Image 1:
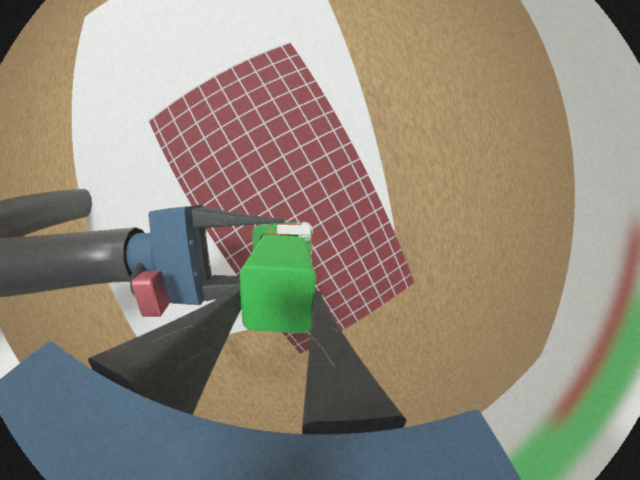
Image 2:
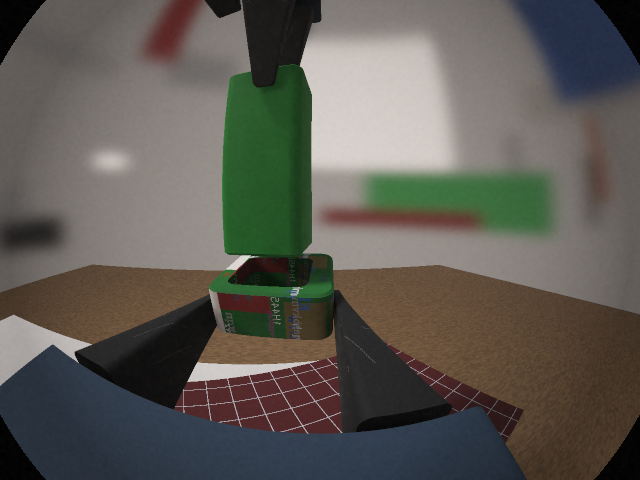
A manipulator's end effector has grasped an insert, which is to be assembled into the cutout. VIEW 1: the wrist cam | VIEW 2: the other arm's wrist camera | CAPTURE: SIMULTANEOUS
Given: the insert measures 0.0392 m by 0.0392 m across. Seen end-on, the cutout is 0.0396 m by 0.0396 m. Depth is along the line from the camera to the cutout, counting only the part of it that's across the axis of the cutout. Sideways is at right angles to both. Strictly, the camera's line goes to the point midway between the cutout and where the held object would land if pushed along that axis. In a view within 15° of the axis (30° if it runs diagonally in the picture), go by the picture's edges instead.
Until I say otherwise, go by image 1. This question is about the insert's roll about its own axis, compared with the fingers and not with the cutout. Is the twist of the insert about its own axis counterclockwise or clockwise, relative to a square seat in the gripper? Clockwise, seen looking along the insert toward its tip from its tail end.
clockwise
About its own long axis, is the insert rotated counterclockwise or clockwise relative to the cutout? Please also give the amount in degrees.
clockwise, 4 degrees
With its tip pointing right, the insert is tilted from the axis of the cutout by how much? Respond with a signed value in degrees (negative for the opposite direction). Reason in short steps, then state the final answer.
Tip at [282, 256]
50 mm back along its center line: [280, 275]
If it were straight, that would be at [273, 275]
The difference has a component of 6.1 px right
At about 1.43 px/mm, that's 6.1 / 1.43 = 4.3 mm
Its tail end leans asin(4.3 / 50) = 5° that way, so its tip points left
Answer: -5
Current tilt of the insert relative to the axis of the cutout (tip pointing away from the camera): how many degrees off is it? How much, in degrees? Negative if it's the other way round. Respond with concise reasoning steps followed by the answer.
If it were straight, the insert would be seen about 18° from end-on
It's seen about 16° from end-on
Its tail end leans 18 - 16 = 2° closer to the camera, so its tip points farther from the camera
Answer: 2
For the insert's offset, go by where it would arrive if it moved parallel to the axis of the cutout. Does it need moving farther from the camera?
Yes.
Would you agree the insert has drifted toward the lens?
Yes
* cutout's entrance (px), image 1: [280, 254]
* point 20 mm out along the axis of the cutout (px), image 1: [277, 260]
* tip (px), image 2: [271, 248]
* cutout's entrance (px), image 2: [273, 269]
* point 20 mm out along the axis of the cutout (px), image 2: [271, 232]
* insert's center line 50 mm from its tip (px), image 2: [270, 153]
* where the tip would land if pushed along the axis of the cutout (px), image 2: [272, 267]
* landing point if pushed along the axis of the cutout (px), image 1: [283, 253]
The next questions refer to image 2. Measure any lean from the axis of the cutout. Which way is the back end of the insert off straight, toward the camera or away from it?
Away from the camera, by 6°.
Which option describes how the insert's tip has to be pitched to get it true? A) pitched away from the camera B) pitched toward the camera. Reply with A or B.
A
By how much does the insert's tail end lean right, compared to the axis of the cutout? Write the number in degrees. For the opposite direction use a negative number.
1
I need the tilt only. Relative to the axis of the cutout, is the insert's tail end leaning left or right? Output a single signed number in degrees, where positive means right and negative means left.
1
